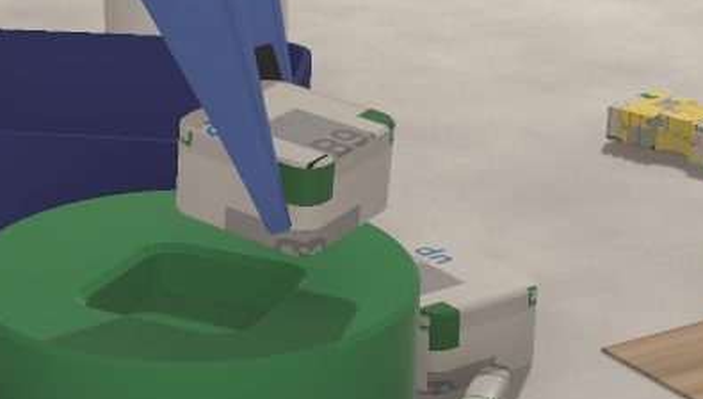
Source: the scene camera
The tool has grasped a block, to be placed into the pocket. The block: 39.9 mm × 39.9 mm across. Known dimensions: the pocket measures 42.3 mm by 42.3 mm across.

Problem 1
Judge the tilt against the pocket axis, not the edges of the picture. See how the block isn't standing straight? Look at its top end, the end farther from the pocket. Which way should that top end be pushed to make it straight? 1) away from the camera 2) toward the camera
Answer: 1
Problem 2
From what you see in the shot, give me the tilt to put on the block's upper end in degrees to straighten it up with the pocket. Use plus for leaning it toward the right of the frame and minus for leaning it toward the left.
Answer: -3°
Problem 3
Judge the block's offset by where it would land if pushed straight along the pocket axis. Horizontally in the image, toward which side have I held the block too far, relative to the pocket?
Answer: The right.
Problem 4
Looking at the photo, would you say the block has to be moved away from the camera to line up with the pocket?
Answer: No
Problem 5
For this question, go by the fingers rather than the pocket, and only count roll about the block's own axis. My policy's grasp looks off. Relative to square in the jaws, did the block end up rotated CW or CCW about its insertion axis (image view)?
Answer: CW
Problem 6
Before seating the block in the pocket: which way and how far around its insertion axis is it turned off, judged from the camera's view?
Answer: clockwise 9°
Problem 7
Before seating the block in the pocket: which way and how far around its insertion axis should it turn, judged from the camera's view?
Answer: counterclockwise 9°
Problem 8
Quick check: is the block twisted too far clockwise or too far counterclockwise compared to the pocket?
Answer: clockwise
